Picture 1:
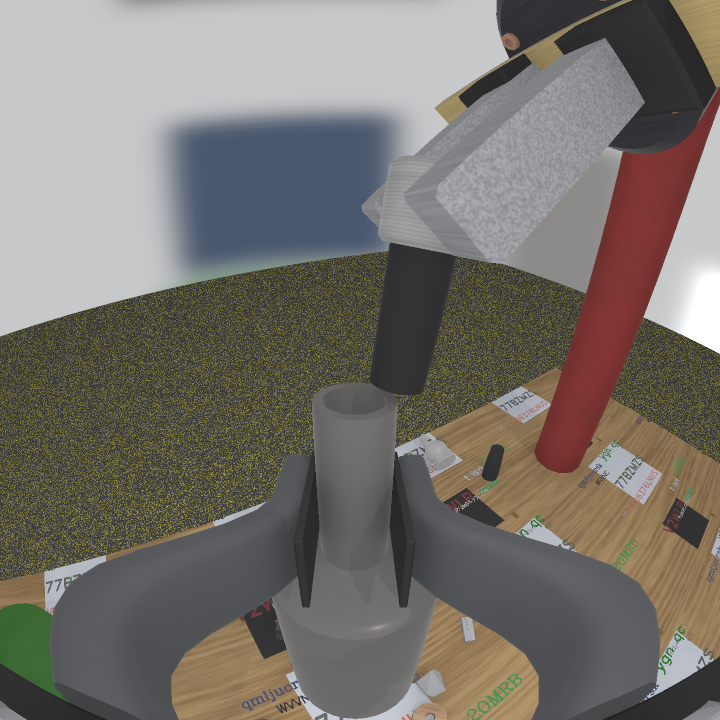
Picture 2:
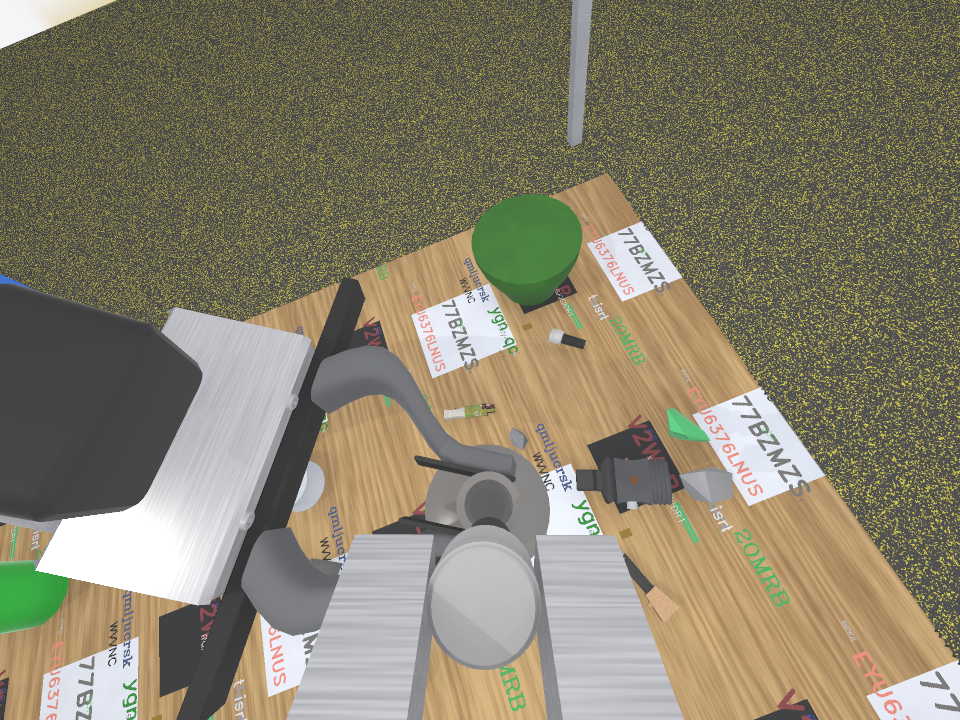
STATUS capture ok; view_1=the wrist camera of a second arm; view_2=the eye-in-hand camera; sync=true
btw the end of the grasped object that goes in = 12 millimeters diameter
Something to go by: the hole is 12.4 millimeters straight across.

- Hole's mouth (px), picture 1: (354, 399)
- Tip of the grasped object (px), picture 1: (396, 382)
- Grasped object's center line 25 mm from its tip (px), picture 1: (422, 254)
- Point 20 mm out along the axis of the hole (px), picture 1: (355, 296)
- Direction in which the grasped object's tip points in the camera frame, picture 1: [-0.16, 0.93, 0.34]
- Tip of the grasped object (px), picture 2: (489, 541)
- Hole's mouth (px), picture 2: (488, 504)
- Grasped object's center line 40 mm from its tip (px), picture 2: (483, 603)
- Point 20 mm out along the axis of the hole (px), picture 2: (489, 502)
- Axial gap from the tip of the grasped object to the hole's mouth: 2.8 mm
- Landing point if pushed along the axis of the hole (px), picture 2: (489, 540)
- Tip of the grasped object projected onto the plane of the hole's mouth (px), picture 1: (396, 395)
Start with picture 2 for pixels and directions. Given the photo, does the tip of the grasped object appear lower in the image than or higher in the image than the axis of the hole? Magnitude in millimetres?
Lower, 8.4 mm
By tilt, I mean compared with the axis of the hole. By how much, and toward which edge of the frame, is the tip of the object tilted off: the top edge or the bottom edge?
8° toward the top edge
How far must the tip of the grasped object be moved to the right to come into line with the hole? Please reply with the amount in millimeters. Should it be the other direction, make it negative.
-0.1
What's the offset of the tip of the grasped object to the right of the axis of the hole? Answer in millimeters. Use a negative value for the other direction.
0.1
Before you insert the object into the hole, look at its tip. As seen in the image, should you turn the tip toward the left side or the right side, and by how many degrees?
The left side, 2 degrees
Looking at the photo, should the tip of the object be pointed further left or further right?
It should be pointed further left.
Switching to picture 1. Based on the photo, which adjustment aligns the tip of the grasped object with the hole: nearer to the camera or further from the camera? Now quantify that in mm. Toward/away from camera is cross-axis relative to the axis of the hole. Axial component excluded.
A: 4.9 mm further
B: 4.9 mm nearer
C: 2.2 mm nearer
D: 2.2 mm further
C
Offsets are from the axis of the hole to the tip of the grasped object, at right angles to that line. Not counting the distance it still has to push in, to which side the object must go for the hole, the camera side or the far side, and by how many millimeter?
To the camera side, 2.2 mm.
